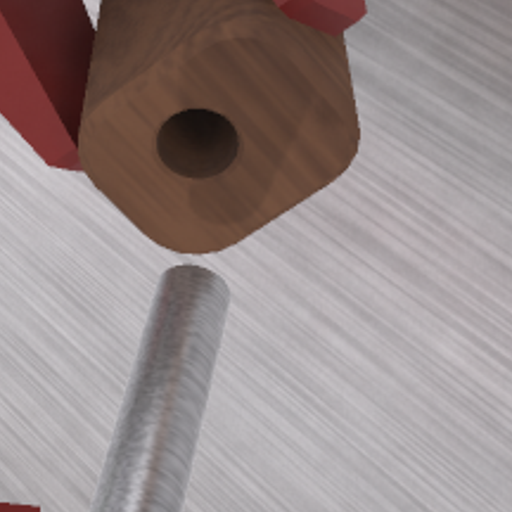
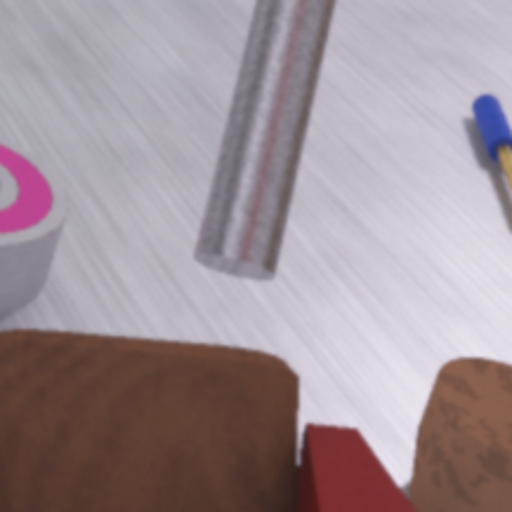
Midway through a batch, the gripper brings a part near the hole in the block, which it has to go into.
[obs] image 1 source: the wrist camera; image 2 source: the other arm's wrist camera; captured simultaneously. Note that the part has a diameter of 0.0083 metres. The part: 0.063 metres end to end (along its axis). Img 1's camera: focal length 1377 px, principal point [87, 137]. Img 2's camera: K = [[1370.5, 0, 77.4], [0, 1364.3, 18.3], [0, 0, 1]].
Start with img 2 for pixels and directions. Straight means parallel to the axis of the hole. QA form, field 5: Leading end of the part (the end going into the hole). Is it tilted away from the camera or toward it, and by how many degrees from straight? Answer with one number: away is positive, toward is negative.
2°

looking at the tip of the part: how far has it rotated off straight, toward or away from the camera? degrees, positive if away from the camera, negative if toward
+2°

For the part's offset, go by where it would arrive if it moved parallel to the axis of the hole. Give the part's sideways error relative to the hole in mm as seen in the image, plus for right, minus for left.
+7.3 mm

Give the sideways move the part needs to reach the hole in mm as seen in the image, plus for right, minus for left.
-7.3 mm

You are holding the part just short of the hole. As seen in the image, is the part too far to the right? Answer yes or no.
Yes

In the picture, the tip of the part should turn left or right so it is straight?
right

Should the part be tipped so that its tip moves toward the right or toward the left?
Its tip should move toward the right.

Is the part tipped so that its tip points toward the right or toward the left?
Its tip points toward the left.

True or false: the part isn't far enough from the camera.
False
